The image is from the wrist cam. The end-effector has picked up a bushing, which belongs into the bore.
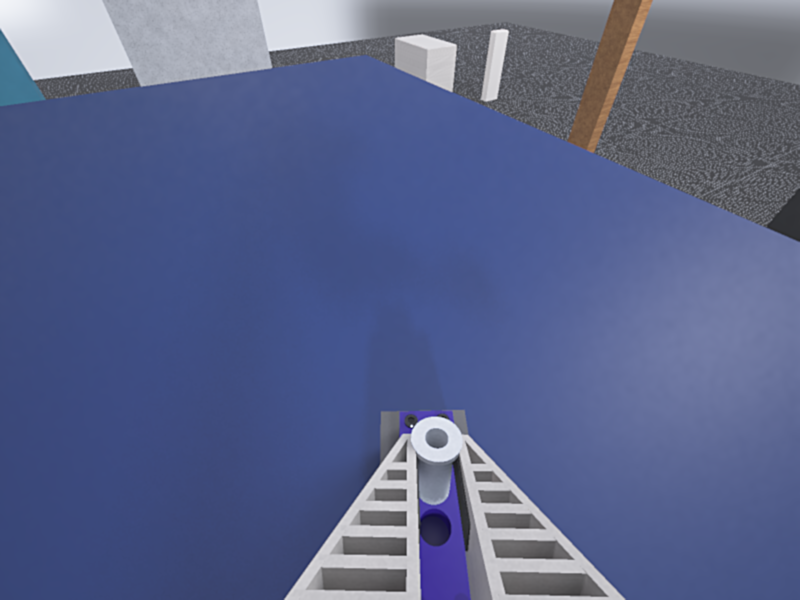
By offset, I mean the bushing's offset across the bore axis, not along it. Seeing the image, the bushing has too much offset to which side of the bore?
The left

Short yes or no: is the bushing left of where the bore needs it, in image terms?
Yes

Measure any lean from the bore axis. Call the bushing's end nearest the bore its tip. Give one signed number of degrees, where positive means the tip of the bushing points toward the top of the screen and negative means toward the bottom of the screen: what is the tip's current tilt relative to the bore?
-11.5

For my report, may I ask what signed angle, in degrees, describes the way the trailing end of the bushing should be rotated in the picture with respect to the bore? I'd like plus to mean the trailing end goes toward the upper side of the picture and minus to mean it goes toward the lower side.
-11.5°

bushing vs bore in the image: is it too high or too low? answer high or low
high

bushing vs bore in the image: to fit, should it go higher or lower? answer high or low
low

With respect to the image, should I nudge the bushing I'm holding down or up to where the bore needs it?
down
